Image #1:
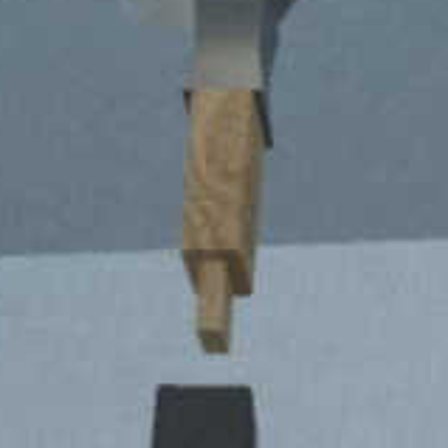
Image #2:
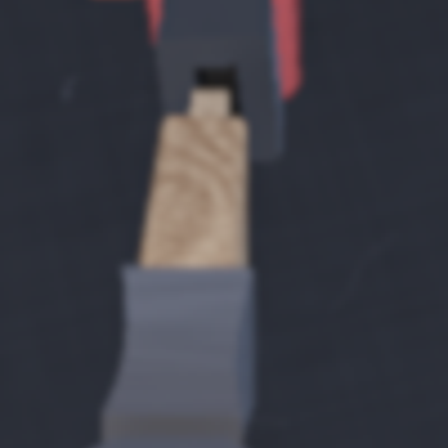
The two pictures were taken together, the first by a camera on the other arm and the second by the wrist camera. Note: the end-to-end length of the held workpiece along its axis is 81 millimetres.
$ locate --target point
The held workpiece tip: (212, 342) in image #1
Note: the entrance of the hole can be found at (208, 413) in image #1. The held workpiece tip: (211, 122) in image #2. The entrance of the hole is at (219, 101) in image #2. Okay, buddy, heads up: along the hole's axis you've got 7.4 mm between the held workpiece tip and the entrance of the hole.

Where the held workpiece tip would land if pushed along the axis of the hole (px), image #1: (208, 401)
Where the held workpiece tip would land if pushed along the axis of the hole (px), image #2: (214, 73)
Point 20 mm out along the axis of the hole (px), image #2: (211, 242)
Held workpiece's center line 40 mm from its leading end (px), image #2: (181, 418)
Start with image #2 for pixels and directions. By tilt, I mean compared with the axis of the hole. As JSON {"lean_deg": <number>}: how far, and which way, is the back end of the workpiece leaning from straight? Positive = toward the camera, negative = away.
{"lean_deg": 5}
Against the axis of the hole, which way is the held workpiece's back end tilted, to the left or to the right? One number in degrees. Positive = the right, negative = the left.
-1
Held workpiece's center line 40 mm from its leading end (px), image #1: (233, 56)
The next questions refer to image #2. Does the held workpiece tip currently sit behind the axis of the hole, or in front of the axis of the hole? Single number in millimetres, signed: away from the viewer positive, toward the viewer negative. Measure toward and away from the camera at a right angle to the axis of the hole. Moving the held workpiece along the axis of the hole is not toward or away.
-3.2
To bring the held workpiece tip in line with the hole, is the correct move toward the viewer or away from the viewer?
Away
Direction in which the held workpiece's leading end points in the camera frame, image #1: [-0.02, 0.89, -0.46]
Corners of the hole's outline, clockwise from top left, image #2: (194, 67), (236, 65), (244, 134), (202, 136)
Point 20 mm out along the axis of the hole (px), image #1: (219, 264)
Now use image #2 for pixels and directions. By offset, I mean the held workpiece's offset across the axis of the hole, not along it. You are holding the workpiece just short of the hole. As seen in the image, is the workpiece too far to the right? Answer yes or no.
No
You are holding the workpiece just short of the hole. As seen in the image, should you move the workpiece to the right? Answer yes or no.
Yes
